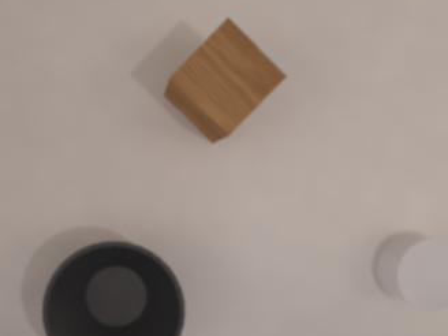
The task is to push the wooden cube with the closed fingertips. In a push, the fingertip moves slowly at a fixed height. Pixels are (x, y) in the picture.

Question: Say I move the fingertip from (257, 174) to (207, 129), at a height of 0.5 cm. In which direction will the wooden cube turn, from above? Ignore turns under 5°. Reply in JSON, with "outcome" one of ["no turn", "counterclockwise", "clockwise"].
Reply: {"outcome": "clockwise"}
